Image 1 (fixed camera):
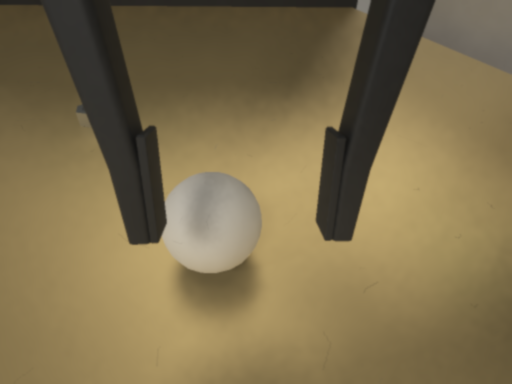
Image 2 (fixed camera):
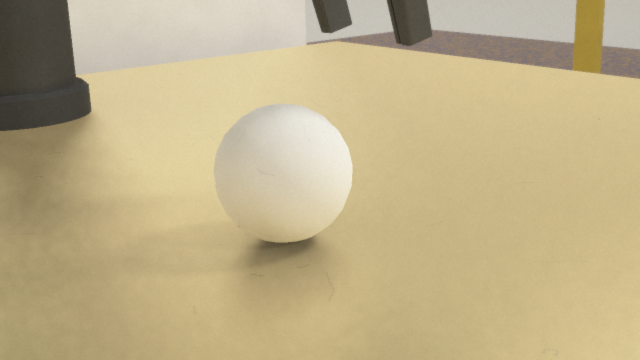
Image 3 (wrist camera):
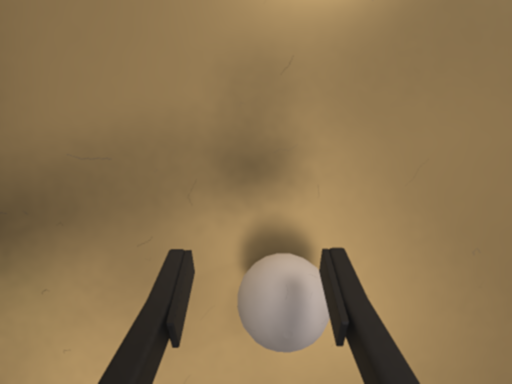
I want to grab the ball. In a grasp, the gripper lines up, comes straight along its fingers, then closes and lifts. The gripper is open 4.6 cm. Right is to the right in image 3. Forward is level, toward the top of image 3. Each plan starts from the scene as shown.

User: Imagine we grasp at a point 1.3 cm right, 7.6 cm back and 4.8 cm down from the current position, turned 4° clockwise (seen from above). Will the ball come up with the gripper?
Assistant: No

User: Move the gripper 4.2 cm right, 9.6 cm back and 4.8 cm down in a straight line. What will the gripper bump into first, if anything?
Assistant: The ball

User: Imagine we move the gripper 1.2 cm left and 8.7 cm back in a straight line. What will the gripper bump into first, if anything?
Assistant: Nothing

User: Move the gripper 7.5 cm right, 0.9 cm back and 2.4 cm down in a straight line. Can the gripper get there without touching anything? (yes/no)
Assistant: yes
